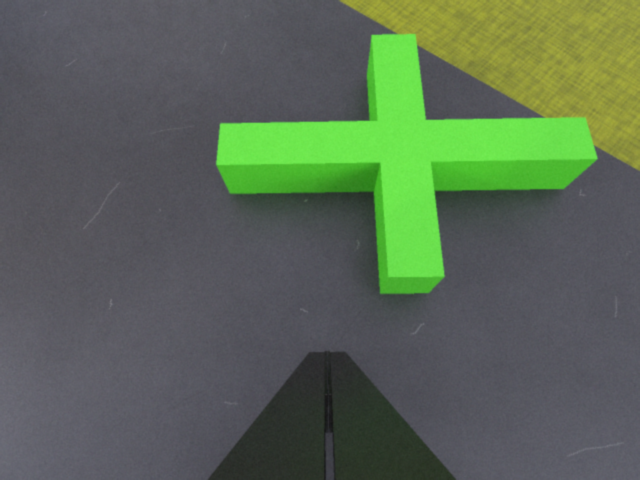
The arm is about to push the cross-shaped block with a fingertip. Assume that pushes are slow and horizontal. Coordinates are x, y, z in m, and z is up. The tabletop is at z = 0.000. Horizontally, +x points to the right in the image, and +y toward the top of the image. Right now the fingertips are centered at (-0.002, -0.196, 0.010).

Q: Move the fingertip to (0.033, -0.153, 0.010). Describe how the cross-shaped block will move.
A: It slides, and turns counterclockwise by about 15° (seen from above).
